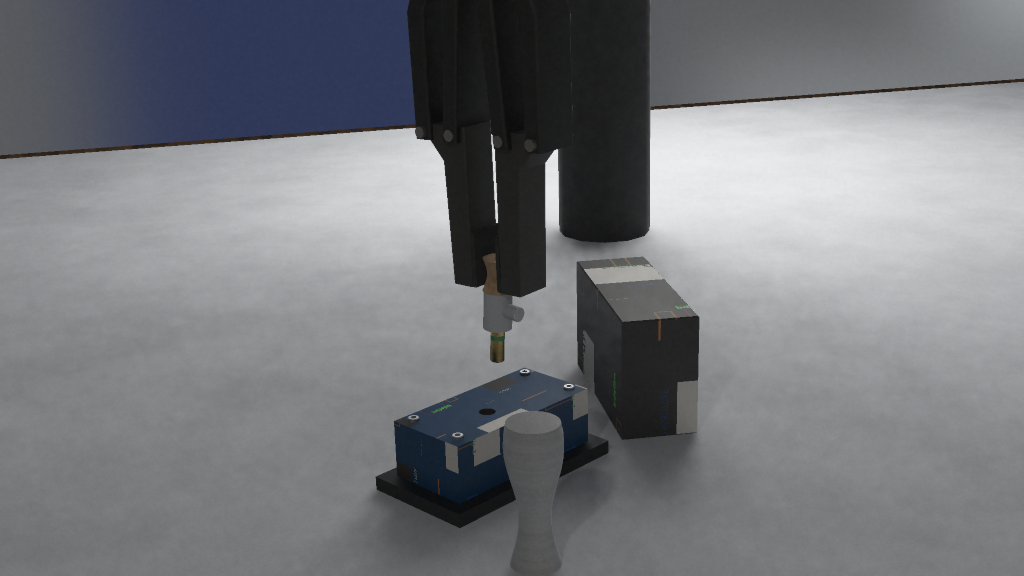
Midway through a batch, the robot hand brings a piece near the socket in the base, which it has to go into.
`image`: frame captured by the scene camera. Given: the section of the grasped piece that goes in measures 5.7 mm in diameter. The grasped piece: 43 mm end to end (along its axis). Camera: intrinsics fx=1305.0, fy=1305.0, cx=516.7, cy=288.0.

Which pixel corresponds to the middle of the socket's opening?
(487, 411)
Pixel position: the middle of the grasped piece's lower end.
(497, 360)
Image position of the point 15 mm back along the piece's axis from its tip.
(497, 325)
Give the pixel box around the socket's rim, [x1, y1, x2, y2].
[479, 408, 495, 414]
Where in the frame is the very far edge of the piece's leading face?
(497, 357)
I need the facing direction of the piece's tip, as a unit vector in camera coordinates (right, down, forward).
[-0.02, 0.94, 0.33]
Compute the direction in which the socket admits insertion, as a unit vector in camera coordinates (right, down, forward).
[0.02, 0.95, 0.31]
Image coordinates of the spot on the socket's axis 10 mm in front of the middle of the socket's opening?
(486, 388)
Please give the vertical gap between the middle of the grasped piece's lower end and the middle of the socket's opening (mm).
20.2
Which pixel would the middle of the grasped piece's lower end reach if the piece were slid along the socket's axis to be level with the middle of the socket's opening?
(498, 407)
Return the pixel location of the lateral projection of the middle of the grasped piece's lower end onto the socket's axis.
(485, 364)
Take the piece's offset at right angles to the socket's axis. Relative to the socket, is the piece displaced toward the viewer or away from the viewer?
Away from the viewer
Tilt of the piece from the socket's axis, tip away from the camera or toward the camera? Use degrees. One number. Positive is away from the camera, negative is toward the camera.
1
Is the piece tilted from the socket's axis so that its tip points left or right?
Left
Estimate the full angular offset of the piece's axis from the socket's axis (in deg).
3
